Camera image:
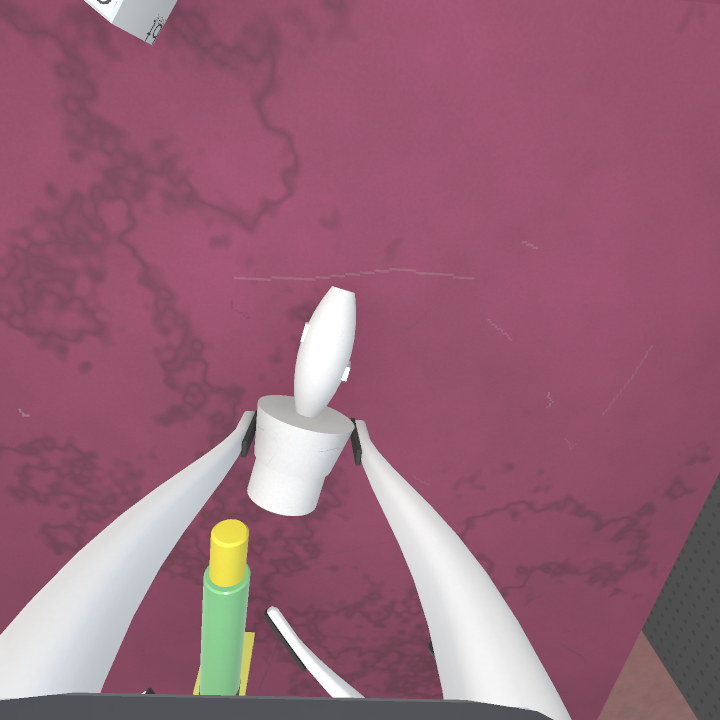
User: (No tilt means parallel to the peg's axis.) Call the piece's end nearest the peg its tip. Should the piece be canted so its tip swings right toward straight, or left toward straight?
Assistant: Right

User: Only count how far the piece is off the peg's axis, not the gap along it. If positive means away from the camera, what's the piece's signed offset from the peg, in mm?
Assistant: +1.9 mm

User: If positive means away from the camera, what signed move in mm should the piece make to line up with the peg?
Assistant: -1.9 mm

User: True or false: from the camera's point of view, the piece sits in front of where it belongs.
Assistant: False

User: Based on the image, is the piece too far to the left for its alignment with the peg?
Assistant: No

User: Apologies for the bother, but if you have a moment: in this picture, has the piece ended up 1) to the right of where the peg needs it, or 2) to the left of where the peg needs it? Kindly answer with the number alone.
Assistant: 1

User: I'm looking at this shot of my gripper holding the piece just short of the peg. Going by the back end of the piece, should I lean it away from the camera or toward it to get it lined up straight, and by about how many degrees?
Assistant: Toward the camera, 14°

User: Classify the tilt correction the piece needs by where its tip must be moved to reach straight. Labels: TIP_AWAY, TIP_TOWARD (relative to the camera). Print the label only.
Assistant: TIP_AWAY

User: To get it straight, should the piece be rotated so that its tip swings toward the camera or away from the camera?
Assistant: Away from the camera
